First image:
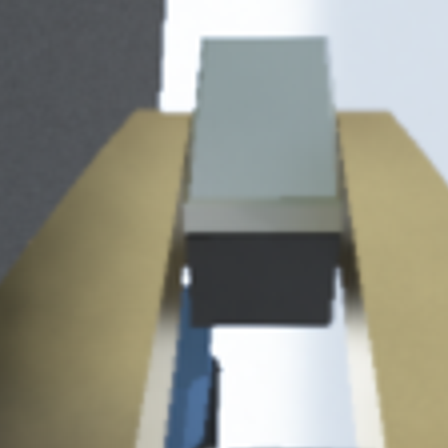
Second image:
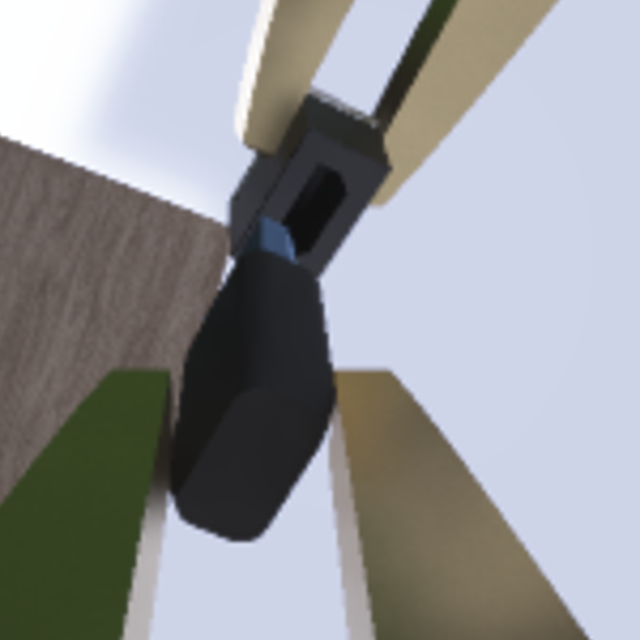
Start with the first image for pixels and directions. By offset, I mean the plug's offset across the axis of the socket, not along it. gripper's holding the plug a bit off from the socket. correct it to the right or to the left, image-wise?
to the right

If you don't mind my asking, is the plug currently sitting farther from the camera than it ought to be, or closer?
farther

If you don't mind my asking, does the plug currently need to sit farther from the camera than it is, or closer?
closer

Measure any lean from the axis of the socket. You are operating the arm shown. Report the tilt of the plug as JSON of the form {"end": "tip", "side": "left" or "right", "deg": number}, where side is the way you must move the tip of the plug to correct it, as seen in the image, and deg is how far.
{"end": "tip", "side": "left", "deg": 6}

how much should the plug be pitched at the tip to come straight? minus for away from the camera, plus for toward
+7°

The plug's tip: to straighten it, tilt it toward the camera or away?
Toward, by 7°.
